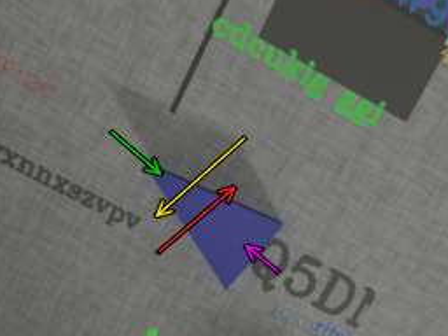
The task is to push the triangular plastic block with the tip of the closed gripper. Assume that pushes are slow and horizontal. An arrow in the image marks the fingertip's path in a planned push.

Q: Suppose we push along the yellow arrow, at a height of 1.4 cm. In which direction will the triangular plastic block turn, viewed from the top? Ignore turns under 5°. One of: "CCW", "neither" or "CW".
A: CCW
